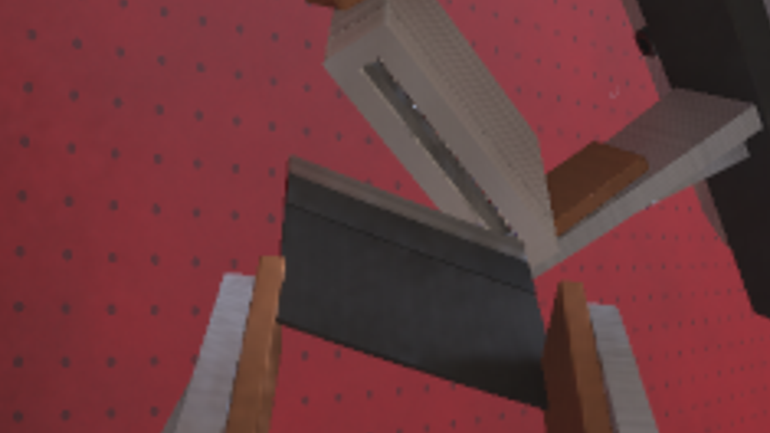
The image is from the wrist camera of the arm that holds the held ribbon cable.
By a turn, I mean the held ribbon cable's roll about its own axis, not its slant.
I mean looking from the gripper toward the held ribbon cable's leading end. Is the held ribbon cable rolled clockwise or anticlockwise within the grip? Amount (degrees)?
Clockwise, 19°
